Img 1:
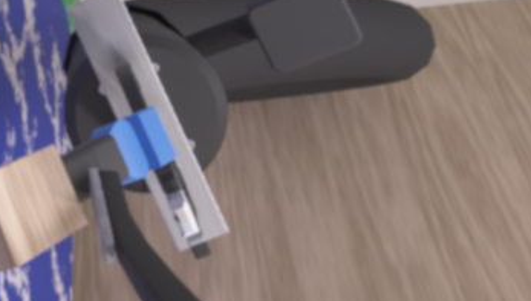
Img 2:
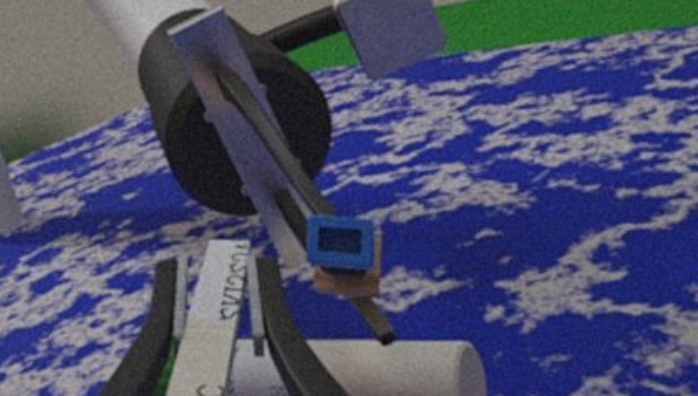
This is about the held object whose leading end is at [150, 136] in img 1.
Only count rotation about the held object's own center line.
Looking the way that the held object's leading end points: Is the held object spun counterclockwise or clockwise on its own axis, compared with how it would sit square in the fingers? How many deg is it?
counterclockwise, 28°
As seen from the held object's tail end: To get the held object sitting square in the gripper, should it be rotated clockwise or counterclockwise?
clockwise
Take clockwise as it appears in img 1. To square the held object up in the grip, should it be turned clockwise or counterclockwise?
clockwise
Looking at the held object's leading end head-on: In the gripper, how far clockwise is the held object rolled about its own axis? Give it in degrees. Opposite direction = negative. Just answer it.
28
